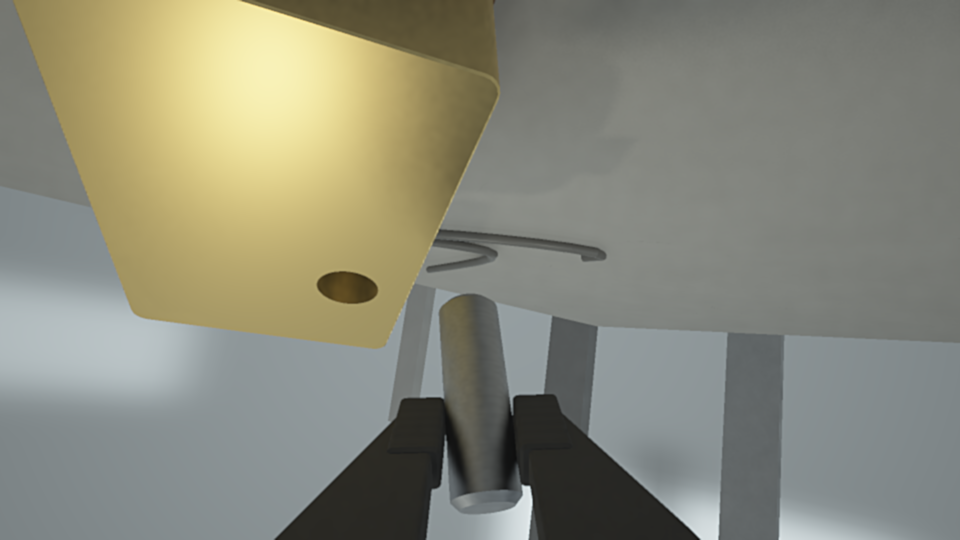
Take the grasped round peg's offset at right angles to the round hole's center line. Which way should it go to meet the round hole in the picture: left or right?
Left

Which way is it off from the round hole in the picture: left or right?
Right

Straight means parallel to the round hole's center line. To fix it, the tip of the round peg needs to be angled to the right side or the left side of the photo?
It needs to be angled to the right side.
